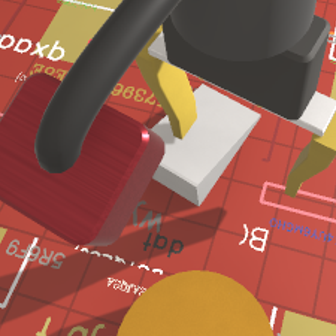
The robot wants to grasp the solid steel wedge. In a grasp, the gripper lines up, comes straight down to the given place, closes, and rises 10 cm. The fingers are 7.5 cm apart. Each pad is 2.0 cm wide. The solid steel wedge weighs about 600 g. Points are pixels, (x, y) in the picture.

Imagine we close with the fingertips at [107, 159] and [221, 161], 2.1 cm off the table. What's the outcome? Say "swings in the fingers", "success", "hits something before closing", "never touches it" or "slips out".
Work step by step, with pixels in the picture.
Way in: a finger hits the solid steel wedge at [221, 158].
Answer: hits something before closing
